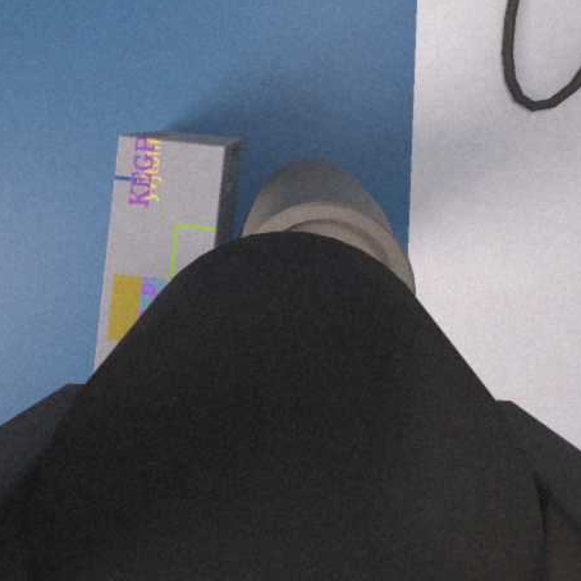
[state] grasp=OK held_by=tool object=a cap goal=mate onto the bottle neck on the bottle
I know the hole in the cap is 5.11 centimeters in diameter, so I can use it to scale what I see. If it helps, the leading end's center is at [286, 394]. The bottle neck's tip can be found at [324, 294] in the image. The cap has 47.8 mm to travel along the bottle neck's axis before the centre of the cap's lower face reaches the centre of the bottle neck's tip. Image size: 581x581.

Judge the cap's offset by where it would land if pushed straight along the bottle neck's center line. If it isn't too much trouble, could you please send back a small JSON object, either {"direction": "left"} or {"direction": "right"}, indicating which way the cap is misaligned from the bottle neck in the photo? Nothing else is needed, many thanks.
{"direction": "left"}
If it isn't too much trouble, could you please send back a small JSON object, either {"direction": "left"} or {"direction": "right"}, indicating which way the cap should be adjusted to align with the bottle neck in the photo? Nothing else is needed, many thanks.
{"direction": "right"}
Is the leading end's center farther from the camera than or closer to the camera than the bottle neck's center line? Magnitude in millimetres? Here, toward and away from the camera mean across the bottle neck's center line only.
Closer, 2 mm
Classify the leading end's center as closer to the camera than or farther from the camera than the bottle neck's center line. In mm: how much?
Closer, 2 mm
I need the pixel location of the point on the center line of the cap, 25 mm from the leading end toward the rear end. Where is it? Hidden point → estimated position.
[285, 513]
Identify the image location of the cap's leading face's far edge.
[297, 563]
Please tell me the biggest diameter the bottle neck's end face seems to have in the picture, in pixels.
177 px
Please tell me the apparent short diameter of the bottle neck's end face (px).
175 px
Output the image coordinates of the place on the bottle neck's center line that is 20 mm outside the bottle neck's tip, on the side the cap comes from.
[329, 327]
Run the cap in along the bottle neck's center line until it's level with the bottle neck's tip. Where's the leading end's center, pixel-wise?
[289, 290]
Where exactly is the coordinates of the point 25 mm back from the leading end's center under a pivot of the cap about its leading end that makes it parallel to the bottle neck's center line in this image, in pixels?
[282, 522]
